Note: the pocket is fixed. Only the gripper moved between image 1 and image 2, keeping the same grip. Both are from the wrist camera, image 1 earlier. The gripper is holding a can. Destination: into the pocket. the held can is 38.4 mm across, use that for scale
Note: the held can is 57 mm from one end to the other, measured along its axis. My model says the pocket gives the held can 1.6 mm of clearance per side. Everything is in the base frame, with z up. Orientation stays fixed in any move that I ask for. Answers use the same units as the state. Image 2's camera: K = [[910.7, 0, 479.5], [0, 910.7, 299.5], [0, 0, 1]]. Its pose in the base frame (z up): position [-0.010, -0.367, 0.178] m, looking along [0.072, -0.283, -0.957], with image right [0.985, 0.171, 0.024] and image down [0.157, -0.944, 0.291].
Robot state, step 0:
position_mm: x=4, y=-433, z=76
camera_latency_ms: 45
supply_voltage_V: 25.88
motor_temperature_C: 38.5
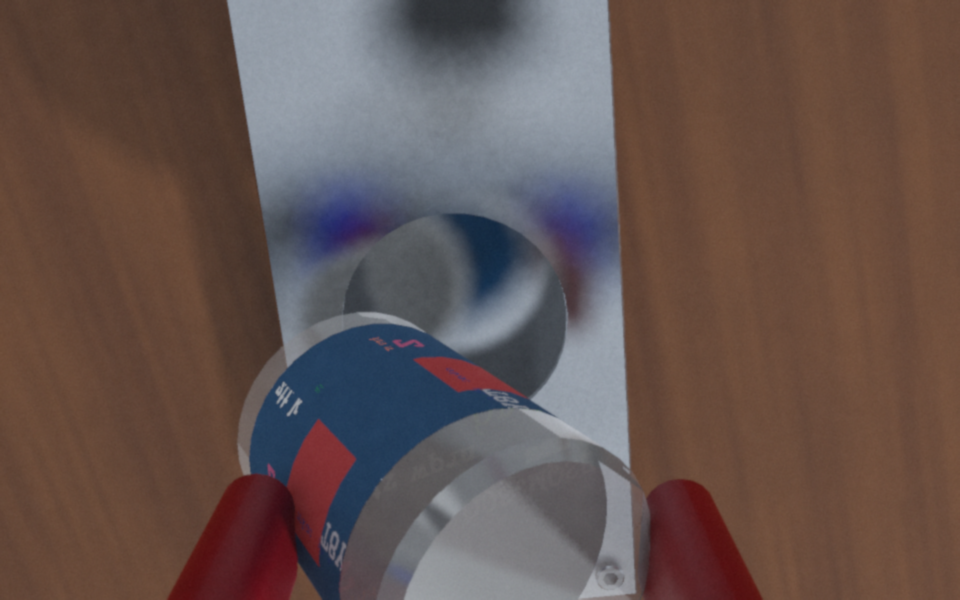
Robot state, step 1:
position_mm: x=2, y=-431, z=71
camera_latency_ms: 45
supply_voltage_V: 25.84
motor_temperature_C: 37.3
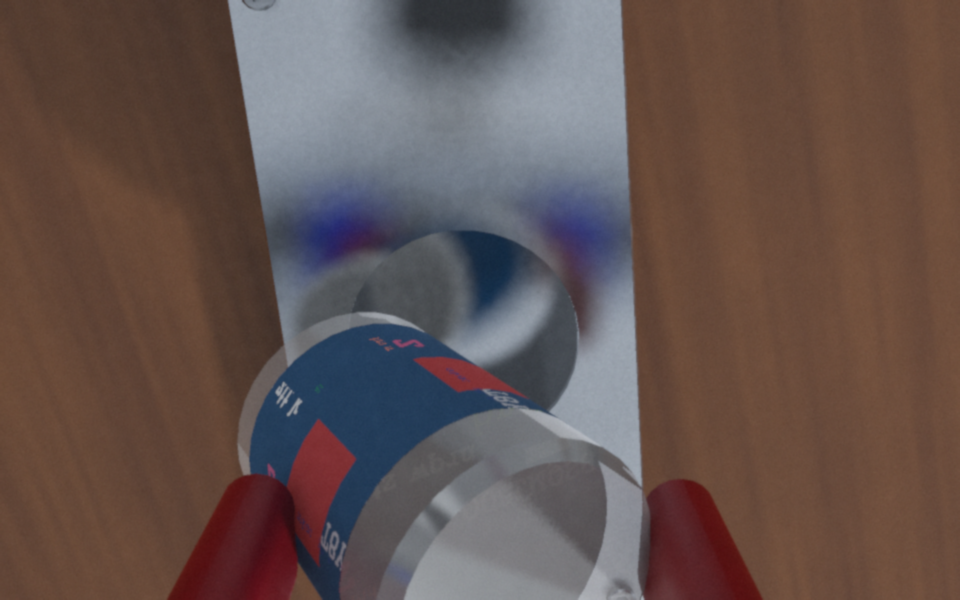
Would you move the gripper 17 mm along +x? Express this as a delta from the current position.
x=17, y=0, z=0
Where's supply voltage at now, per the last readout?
25.84 V
